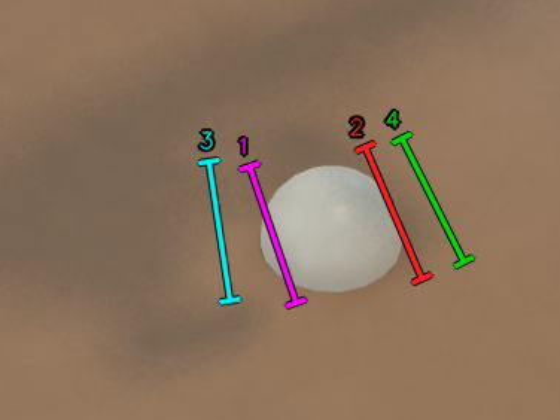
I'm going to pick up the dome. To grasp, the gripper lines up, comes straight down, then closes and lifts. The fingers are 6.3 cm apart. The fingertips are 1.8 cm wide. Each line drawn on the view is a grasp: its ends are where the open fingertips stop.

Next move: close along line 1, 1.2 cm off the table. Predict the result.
It slips out of the fingers as they lift.
